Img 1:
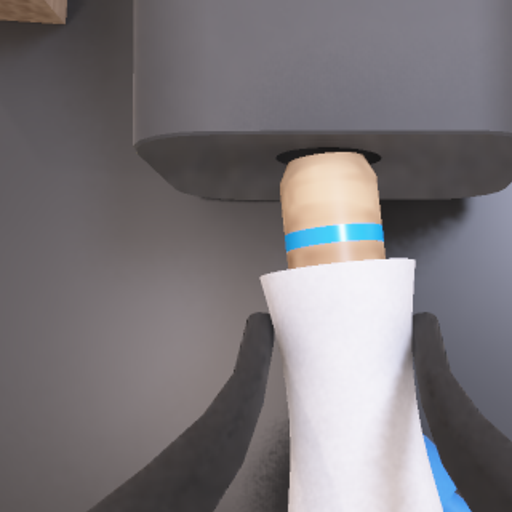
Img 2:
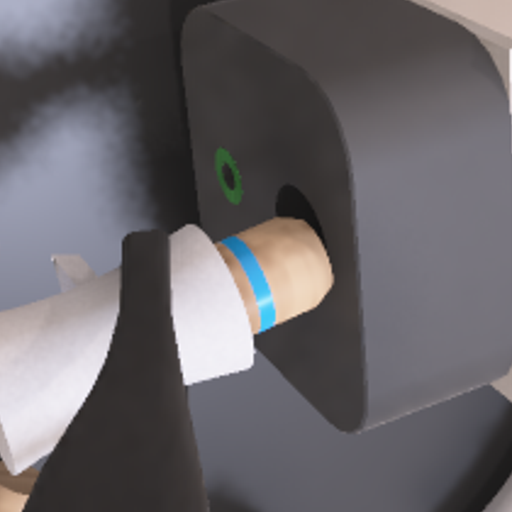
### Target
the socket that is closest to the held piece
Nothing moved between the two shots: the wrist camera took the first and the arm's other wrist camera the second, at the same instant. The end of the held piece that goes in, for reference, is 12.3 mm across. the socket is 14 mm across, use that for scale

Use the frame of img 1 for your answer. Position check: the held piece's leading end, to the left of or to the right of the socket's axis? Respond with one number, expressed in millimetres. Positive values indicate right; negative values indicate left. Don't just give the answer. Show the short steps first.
Tip at (325, 161), socket at (328, 158)
Gap along the axis ≈ 1.5 mm
Pushed straight in, it lands at (325, 149)
Its miss has a component of 3.0 px left
Scale that way ≈ 7.76 px/mm
Offset = 3.0 / 7.76 = 0.4 mm
So: -0.4

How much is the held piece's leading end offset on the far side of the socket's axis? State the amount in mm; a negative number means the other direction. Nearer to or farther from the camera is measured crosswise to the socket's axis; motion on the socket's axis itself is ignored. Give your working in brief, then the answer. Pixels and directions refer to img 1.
Img 1: tip at (325, 161), socket at (328, 158)
Img 2: tip at (312, 254), socket at (301, 235)
Let g be the gap along the axis, d the offset away from img 1's camera, and s the offset to the right in img 1
s ≈ -0.4 mm
In img 1 it looks 0.3 mm out along the axis: 0.98 g + 0.2 d = 0.3
In img 2 it looks 2.7 mm across the axis (down is positive): -0.54 d + 0.84 s = 2.7
Solving: g = 1.5 mm, d = -5.6 mm
So: -5.6

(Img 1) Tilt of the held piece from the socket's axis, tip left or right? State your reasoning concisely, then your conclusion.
Tip at (325, 161)
30 mm back along its center line: (351, 398)
If it were straight, that would be at (326, 400)
The difference has a component of 25.4 px right
At about 8.01 px/mm, that's 25.4 / 8.01 = 3.2 mm
Its tail end leans asin(3.2 / 30) = 6° that way, so its tip points left
So: Left

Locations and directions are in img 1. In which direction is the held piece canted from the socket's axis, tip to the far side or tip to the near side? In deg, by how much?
0°
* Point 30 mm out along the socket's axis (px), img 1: (329, 386)
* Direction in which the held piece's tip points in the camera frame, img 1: [-0.11, -0.99, 0.03]
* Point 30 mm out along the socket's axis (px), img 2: (88, 304)
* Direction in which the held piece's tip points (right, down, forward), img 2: [0.89, -0.35, 0.28]
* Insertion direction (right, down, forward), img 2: [0.91, -0.26, 0.32]
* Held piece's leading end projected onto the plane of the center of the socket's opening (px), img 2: (322, 251)
